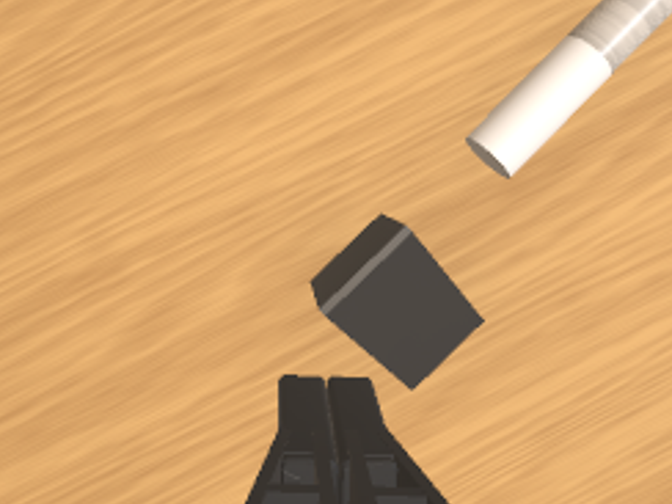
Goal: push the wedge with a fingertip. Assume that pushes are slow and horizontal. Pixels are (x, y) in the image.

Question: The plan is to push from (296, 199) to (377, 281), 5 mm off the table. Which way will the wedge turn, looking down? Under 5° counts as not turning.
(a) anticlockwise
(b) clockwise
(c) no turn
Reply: c
